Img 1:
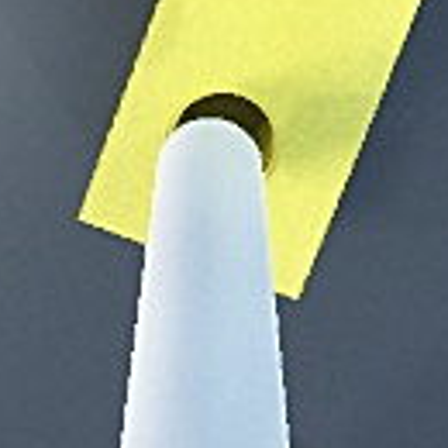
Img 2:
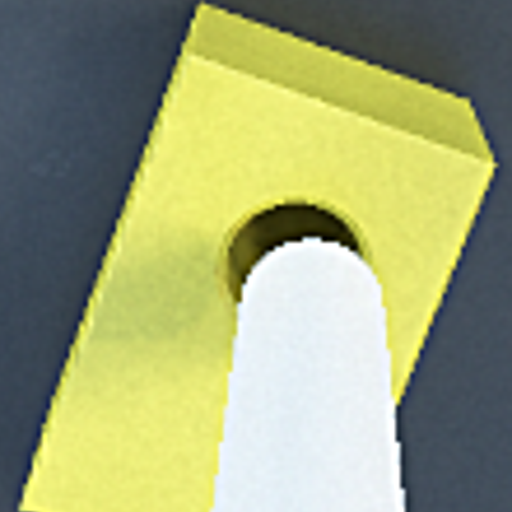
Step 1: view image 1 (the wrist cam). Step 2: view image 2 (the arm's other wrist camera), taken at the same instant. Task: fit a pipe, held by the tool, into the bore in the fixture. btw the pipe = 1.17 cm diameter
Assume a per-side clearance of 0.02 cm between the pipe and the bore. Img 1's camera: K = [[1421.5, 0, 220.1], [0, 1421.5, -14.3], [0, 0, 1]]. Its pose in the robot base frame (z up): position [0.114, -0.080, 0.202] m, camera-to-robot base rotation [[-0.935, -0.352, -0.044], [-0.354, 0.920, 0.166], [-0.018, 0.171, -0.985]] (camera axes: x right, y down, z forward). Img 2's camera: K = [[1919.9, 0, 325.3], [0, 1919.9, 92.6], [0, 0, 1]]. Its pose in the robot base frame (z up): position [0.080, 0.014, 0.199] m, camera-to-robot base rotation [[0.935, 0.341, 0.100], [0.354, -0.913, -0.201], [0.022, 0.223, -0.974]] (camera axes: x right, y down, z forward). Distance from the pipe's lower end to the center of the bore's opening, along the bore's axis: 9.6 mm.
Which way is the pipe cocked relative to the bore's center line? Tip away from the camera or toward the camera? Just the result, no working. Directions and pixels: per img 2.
Away

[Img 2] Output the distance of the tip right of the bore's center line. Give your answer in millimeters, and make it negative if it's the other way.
1.3

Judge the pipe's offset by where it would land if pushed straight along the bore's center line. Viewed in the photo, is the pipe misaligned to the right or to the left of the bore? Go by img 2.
Right
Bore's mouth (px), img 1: [223, 144]
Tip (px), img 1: [209, 168]
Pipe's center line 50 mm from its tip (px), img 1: [206, 377]
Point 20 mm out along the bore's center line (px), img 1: [220, 198]
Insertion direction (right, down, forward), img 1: [0.02, -0.17, 0.99]
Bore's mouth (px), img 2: [294, 272]
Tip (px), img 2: [311, 308]
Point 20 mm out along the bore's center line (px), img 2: [296, 354]
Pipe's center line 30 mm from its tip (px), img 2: [309, 446]
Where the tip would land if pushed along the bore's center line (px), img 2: [310, 272]
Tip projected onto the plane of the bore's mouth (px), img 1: [211, 144]
